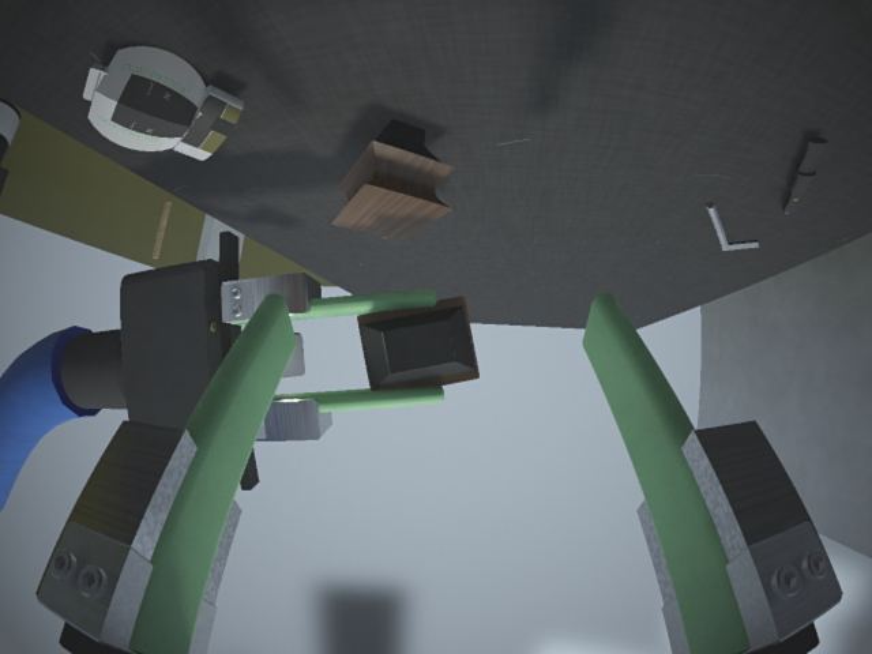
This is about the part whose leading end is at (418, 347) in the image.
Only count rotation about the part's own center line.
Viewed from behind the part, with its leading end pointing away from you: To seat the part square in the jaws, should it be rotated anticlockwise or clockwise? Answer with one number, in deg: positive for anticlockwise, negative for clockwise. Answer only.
6
